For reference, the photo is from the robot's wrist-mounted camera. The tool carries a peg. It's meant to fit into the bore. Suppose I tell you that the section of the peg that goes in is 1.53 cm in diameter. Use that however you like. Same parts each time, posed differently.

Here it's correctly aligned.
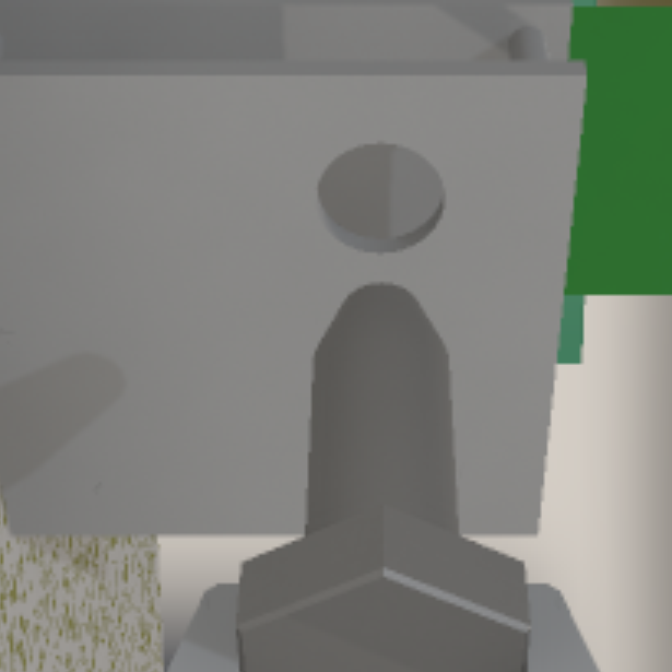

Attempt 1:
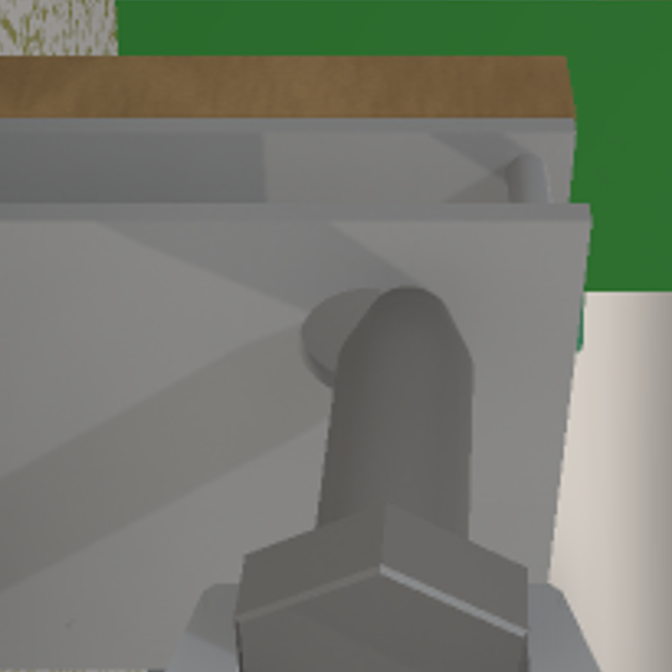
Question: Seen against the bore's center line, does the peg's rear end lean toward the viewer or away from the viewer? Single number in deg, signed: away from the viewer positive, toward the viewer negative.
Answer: -2
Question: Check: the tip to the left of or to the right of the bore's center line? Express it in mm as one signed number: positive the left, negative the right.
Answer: -5
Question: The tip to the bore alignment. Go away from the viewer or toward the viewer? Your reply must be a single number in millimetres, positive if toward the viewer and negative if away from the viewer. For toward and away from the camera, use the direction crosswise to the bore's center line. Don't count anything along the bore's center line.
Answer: -4

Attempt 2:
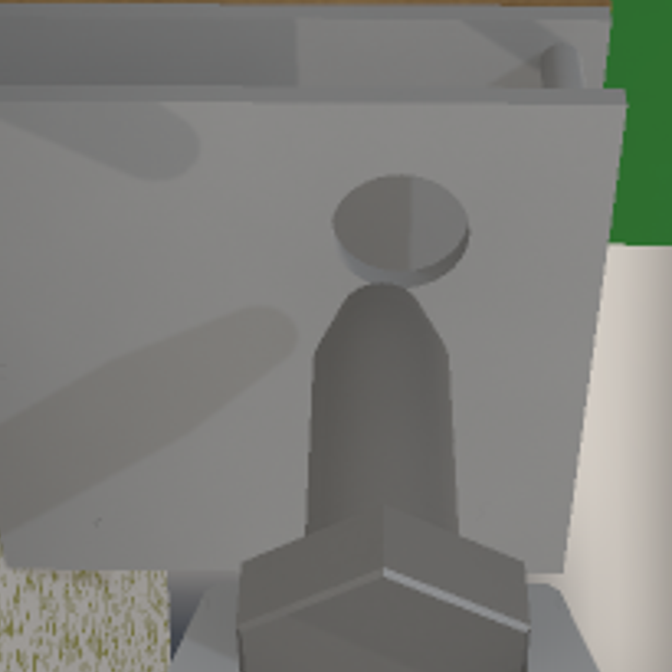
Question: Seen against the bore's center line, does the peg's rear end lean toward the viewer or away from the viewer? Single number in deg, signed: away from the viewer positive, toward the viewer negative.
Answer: -2
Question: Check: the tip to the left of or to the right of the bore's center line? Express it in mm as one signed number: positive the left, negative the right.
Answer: 2
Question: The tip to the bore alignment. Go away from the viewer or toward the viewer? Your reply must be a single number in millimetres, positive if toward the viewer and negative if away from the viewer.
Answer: 5

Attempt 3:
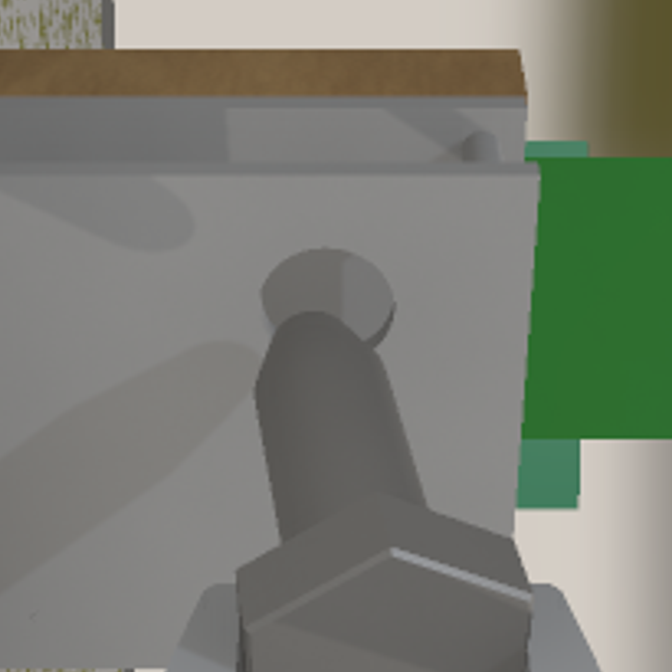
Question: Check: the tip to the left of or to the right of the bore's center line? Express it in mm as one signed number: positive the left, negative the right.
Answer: 2
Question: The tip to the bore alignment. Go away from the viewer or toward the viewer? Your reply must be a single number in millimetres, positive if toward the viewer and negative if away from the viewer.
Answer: 1

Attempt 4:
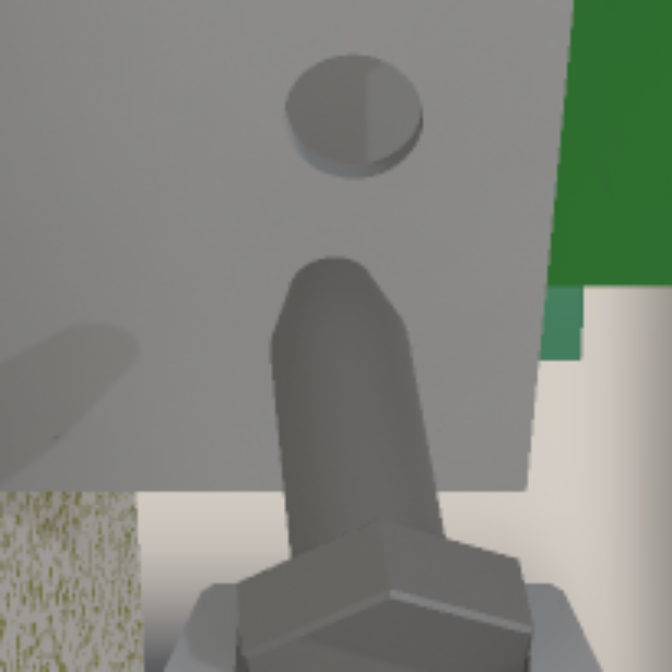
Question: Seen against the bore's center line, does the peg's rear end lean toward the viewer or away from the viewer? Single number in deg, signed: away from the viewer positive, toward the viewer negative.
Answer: 5
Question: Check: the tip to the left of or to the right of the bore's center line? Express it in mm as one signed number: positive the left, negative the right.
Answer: 2
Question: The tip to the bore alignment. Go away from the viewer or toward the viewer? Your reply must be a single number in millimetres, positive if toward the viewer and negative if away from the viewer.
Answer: 11

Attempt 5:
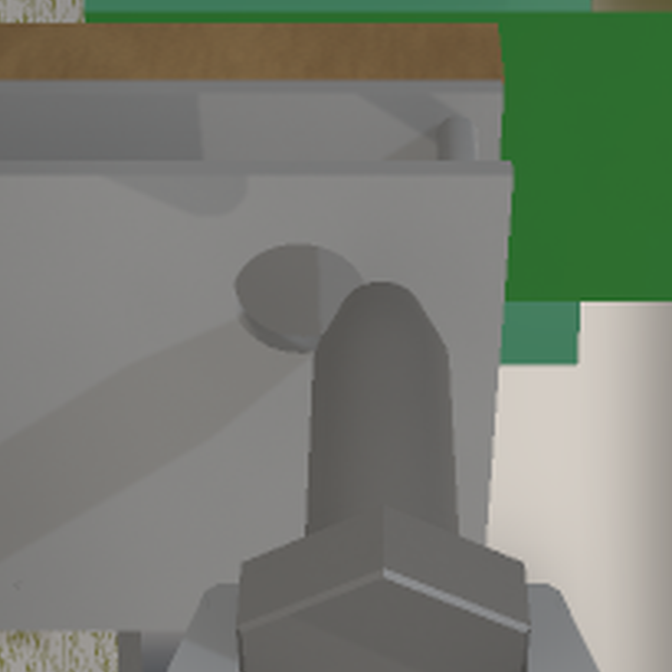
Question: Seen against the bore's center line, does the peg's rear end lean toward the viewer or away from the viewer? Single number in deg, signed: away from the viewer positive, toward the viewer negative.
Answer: 0
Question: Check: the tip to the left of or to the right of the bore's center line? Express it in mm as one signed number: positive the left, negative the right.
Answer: -10
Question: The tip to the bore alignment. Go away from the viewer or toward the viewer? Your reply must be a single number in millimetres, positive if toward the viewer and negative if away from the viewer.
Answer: -4
